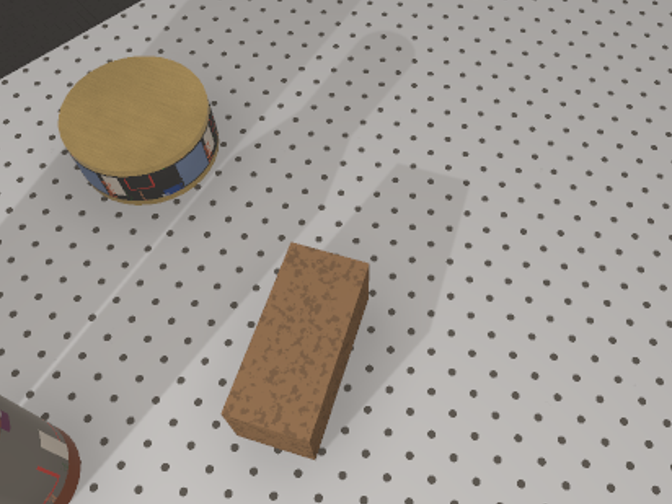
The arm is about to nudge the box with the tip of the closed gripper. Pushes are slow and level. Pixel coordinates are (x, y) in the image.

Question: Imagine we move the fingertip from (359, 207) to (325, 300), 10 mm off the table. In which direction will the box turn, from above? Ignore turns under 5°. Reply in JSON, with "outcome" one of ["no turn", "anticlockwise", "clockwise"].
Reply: {"outcome": "no turn"}
